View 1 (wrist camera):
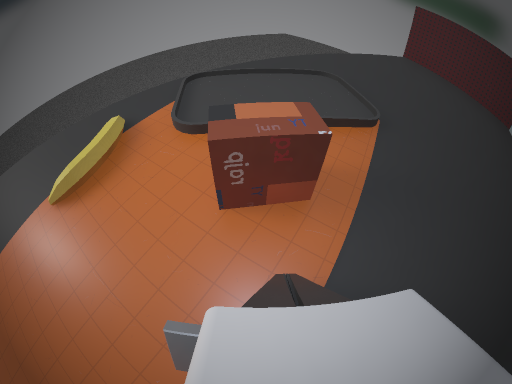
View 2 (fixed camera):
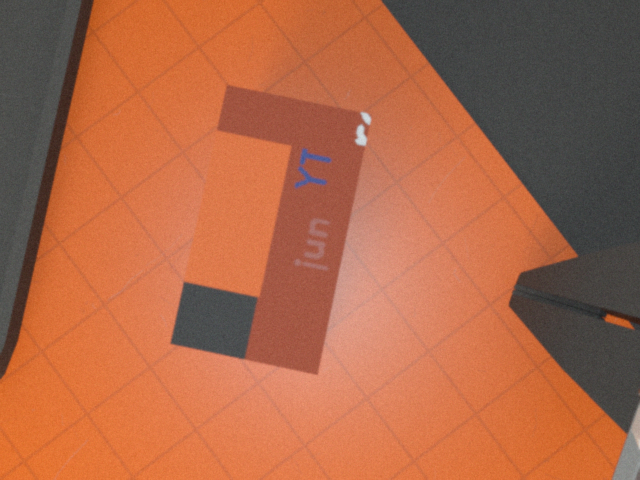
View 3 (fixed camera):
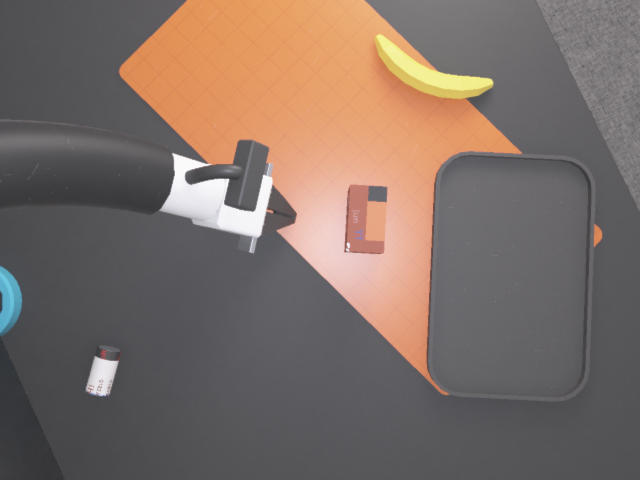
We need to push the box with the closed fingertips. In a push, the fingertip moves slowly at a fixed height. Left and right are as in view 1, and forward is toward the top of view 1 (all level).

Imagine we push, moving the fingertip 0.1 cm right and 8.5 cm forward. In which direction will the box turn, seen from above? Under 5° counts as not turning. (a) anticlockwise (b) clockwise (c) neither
a

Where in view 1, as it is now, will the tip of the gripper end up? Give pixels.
(278, 171)

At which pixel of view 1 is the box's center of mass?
(264, 155)
